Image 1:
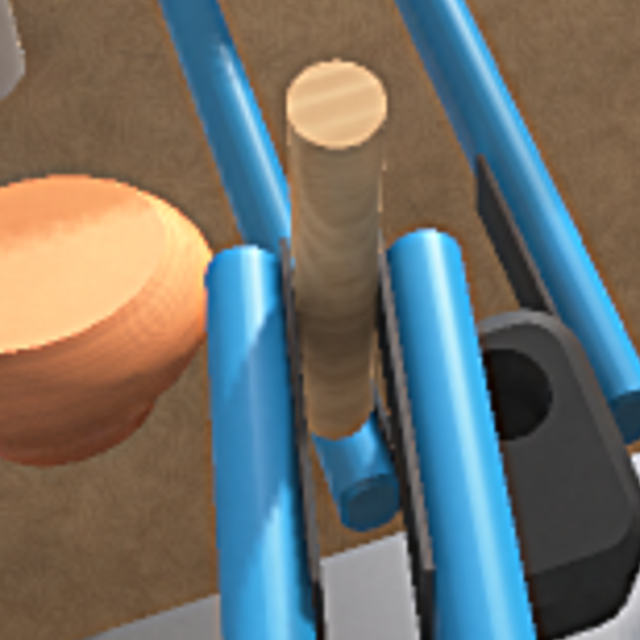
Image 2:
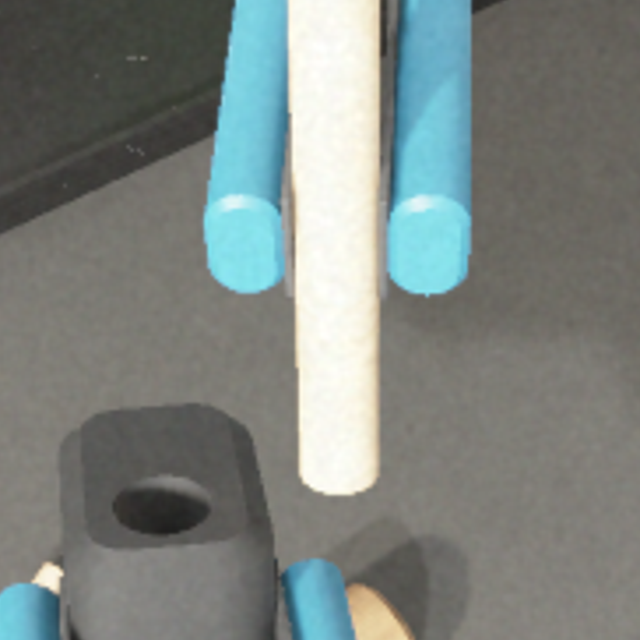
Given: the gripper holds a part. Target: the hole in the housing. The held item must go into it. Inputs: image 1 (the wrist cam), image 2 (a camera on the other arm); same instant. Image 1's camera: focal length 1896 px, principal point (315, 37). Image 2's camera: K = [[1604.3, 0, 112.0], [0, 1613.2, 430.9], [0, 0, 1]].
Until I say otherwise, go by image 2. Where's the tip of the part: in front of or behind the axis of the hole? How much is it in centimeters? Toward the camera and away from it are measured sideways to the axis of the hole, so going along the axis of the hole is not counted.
In front, 0.07 cm

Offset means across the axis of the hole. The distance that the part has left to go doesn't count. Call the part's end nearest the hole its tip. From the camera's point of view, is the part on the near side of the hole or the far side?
The near side.
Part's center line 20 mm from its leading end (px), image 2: (336, 243)

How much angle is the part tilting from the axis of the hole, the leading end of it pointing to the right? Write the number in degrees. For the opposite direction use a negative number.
1

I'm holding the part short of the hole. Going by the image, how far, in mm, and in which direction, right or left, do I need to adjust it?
14.2 mm, left

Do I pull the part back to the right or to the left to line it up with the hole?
left
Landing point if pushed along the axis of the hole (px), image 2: (338, 507)

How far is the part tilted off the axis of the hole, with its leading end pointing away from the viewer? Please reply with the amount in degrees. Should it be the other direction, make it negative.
0
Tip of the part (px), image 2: (339, 471)
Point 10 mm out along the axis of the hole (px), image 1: (510, 346)
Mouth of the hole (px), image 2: (162, 504)
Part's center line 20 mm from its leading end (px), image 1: (335, 300)
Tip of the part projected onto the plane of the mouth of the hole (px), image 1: (335, 419)
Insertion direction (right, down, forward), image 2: [0.06, 0.83, 0.55]
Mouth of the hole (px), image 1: (503, 393)
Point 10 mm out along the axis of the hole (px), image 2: (156, 400)
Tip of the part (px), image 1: (334, 404)
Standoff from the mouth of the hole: 0.35 cm

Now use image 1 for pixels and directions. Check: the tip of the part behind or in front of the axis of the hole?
In front

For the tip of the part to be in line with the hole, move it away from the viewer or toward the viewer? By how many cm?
Away, 0.32 cm

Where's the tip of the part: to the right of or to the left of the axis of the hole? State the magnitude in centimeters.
Left, 1.39 cm

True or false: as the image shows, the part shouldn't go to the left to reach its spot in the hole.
True
